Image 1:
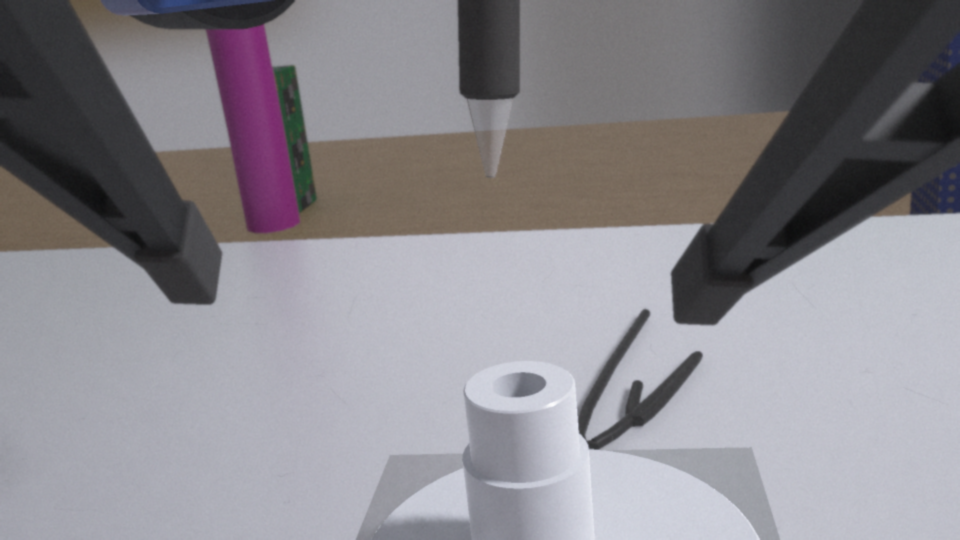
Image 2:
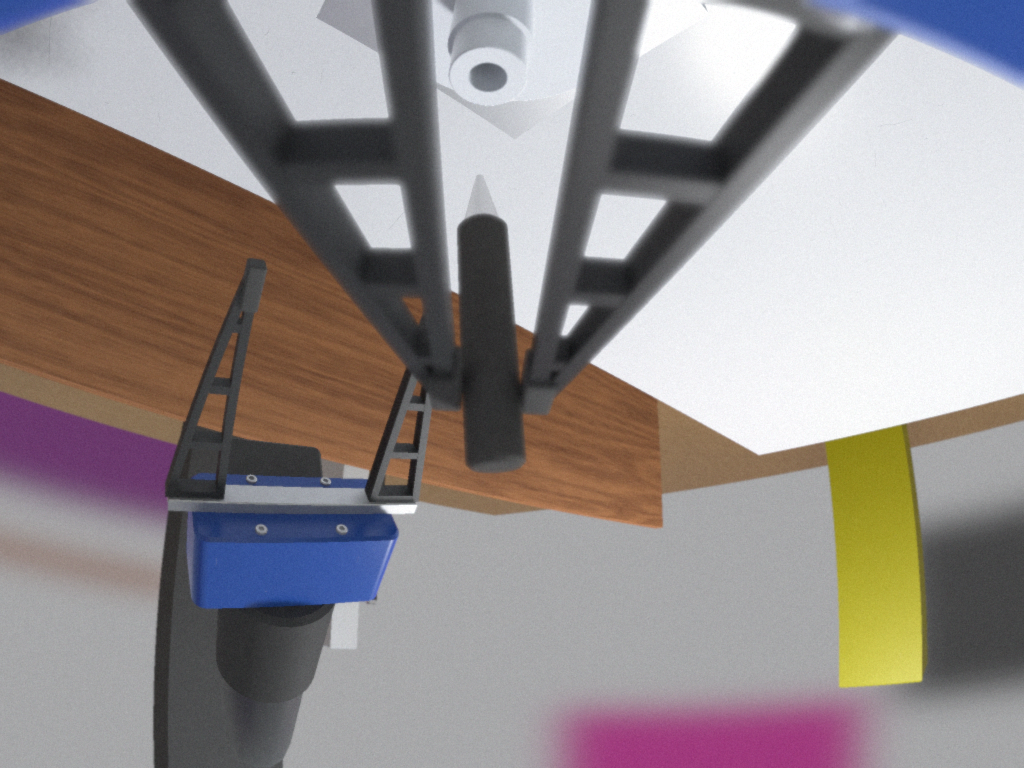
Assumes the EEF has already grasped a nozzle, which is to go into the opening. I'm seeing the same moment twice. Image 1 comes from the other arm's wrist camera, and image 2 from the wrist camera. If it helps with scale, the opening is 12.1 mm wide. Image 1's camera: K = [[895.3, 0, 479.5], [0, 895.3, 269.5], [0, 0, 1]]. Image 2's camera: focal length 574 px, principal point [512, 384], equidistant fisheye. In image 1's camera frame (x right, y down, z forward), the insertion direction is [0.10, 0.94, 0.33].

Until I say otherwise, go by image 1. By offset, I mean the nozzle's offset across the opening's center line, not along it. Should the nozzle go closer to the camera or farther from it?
Closer
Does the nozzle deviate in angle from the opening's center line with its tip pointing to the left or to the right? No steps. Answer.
left
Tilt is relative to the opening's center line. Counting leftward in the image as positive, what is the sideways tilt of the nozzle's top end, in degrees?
-5°
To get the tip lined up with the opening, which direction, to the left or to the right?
right
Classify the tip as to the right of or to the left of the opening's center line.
left
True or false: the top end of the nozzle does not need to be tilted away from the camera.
True
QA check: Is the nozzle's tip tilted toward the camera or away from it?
The tip is tilted 3° toward the camera.
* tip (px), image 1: [490, 176]
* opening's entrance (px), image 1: [518, 384]
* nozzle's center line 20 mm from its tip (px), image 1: [489, 76]
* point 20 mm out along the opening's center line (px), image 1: [510, 299]
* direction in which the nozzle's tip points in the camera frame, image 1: [0.01, 0.96, 0.29]
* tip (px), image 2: [479, 176]
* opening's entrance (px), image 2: [487, 77]
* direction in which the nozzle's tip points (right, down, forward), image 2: [-0.07, -0.93, 0.35]
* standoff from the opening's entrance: 46 mm
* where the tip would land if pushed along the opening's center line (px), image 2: [488, 68]
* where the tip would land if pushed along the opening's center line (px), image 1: [510, 378]
